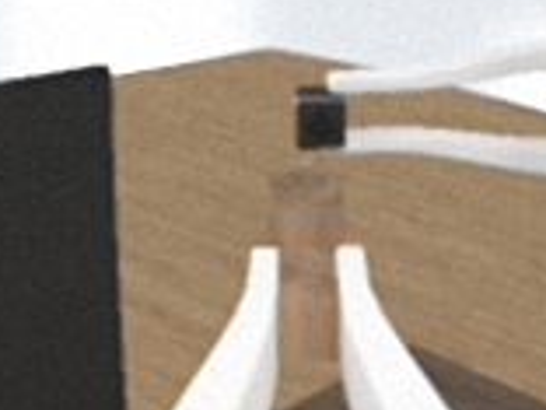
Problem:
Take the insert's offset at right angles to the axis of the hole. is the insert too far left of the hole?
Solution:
yes
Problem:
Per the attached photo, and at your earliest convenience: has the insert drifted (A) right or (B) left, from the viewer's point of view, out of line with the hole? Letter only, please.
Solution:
B
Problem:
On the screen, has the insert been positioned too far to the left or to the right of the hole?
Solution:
It has been positioned too far to the left.
